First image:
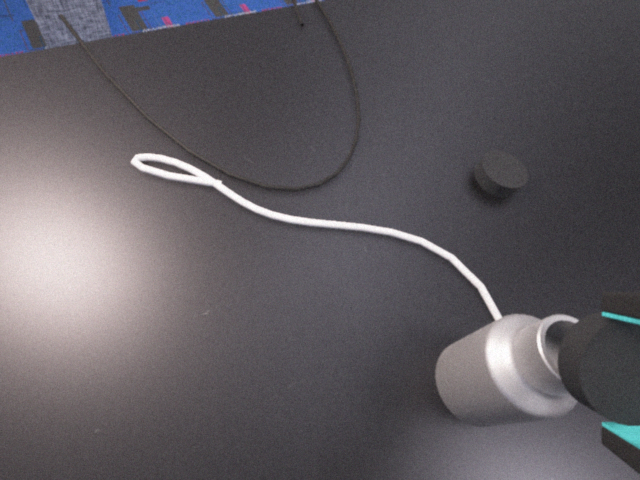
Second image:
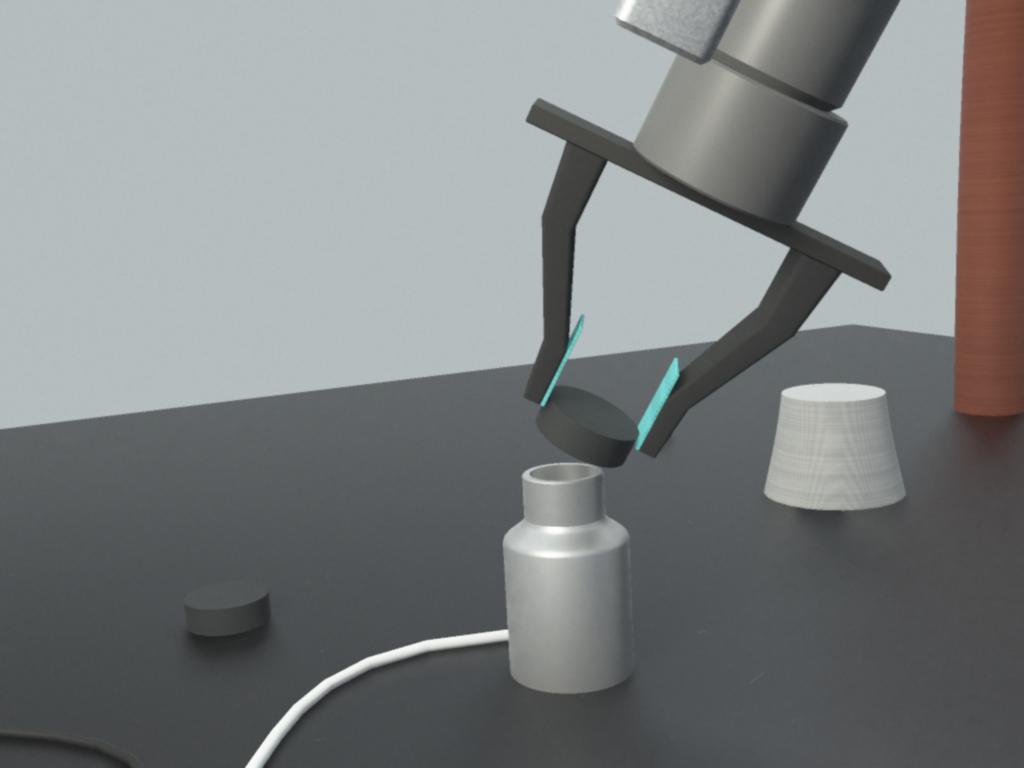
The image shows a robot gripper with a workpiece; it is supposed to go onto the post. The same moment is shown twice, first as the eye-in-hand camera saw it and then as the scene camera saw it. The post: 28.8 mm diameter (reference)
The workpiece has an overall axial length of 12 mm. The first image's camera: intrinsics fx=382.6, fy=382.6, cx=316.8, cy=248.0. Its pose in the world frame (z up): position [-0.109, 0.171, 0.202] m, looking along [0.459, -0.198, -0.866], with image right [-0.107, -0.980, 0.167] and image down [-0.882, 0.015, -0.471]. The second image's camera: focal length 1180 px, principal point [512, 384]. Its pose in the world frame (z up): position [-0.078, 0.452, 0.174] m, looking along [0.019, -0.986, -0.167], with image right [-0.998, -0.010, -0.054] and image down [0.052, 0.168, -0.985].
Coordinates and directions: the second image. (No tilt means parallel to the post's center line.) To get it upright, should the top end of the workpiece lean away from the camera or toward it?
away

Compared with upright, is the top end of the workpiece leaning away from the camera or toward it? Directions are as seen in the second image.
toward

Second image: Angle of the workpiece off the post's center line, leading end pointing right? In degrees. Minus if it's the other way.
-28

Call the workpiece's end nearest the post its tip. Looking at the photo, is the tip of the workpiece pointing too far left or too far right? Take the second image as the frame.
It's pointing too far left.

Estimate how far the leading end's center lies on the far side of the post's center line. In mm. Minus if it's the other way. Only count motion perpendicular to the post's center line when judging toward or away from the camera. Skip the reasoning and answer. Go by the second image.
0.6

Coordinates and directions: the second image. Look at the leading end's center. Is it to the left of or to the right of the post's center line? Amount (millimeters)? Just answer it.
6.6 mm right

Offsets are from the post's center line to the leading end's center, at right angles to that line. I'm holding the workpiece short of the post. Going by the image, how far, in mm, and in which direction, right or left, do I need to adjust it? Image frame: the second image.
6.6 mm, left
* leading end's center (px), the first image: [606, 361]
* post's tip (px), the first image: [573, 350]
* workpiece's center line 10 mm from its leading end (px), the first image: [630, 370]
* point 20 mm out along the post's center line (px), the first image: [618, 335]
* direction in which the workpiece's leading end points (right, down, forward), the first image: [0.00, 0.00, 1.00]
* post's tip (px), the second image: [562, 472]
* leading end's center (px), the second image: [580, 439]
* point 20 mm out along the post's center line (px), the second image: [560, 416]
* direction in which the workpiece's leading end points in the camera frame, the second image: [-0.41, 0.84, 0.35]
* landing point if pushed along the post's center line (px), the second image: [581, 471]
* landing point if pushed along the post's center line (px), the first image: [582, 367]
